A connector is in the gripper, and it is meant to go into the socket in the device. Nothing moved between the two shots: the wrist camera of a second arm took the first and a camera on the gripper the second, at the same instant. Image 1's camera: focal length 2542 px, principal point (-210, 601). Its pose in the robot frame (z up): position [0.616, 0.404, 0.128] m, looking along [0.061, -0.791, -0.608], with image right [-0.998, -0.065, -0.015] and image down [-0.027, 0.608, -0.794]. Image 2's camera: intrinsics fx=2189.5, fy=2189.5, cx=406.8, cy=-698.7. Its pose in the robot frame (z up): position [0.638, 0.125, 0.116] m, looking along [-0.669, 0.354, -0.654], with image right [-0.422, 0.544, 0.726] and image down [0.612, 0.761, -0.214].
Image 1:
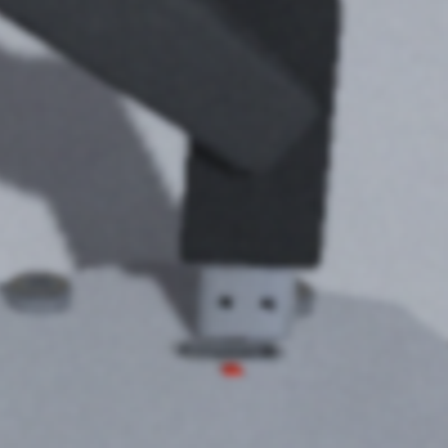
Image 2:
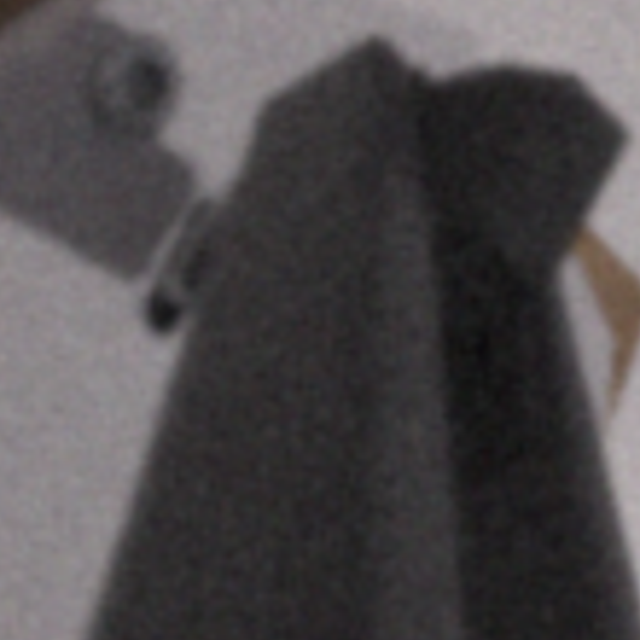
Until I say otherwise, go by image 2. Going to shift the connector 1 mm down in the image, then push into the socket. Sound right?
No. Swing the connector's rear end 4 degrees down in the image and 6 degrees away from the camera, pivoting on its tip. Turn it 6 degrees counterclockwise, as seen from its rear end. Then make that move, and guide it straight in.
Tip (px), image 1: (244, 335)
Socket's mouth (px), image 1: (227, 350)
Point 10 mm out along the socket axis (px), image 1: (236, 245)
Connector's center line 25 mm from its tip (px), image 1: (264, 52)
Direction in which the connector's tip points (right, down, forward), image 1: [0.00, 0.92, 0.39]
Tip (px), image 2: (205, 239)
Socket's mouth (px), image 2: (187, 265)
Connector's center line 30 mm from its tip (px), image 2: (501, 188)
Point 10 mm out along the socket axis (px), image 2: (289, 266)
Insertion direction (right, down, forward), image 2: [-0.66, 0.30, 0.69]
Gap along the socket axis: 1 mm
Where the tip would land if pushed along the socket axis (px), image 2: (193, 239)
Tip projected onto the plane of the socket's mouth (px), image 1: (243, 348)
